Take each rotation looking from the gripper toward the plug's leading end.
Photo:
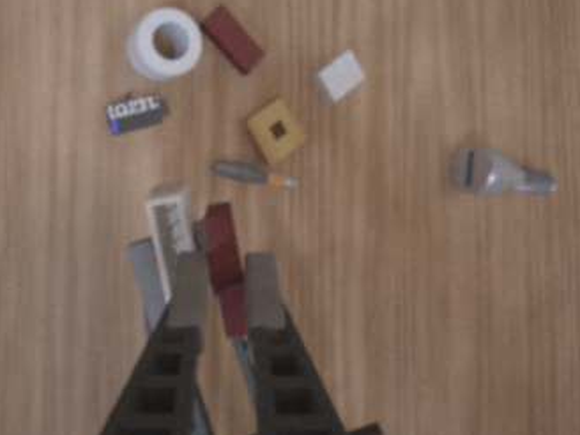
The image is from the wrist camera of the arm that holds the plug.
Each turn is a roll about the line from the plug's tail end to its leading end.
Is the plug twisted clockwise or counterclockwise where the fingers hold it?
Counterclockwise
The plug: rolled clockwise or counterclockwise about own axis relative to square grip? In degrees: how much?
Counterclockwise, 11°
